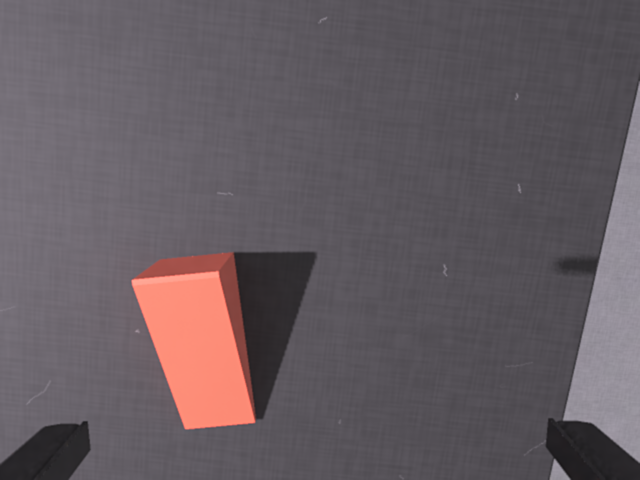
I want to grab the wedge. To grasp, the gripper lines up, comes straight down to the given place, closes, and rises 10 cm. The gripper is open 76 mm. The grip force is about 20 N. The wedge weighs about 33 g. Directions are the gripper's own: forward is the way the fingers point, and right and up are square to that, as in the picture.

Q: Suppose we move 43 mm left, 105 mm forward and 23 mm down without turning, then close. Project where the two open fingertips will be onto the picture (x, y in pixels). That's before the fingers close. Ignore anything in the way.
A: (105, 332) and (304, 330)

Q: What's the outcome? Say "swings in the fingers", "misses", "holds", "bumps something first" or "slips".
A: holds

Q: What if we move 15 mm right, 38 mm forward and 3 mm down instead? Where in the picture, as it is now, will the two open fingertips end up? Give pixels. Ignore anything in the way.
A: (223, 353) and (535, 351)

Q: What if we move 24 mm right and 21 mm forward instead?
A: (253, 376) and (617, 373)

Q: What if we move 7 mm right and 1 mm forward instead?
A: (131, 433) and (585, 430)

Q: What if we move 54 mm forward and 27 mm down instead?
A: (184, 410) and (452, 408)
